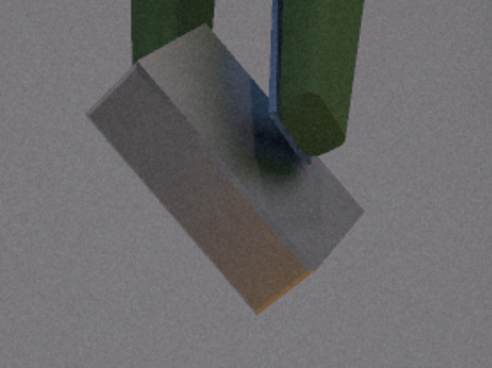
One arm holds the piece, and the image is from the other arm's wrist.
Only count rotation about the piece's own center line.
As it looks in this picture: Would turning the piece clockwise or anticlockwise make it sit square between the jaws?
clockwise

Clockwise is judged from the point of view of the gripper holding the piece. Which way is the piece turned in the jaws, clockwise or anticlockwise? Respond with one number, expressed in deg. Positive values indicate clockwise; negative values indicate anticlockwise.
19
